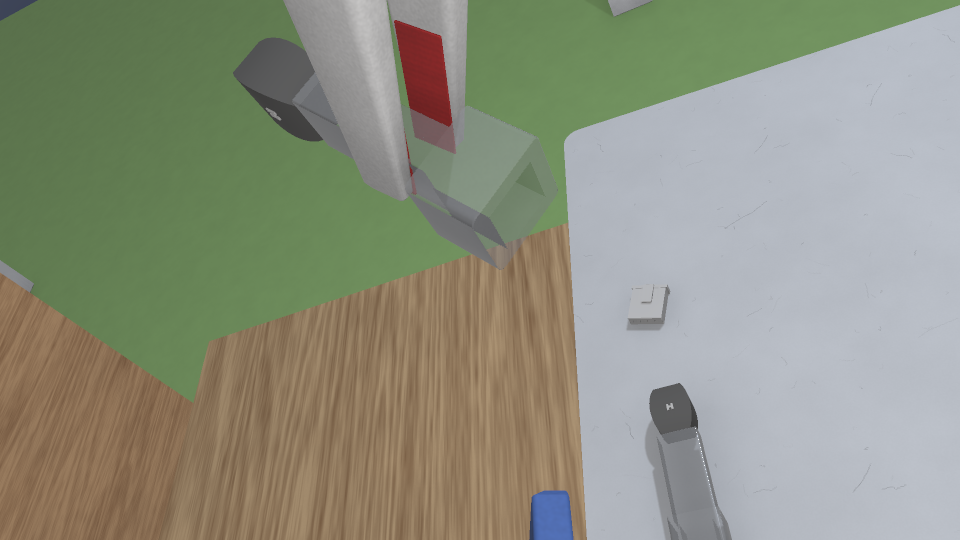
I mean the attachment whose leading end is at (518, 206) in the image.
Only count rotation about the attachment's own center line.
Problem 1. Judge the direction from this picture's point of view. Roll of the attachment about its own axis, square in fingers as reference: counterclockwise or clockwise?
Counterclockwise

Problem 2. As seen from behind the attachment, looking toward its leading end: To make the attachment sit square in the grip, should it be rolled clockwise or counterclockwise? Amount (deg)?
17.9° counterclockwise

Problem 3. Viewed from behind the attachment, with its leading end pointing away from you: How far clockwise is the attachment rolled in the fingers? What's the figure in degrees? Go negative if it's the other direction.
17.9
